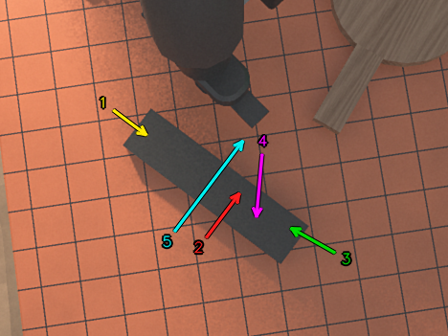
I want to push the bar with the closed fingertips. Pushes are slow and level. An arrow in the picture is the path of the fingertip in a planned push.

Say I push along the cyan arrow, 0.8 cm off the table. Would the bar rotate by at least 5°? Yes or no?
Yes
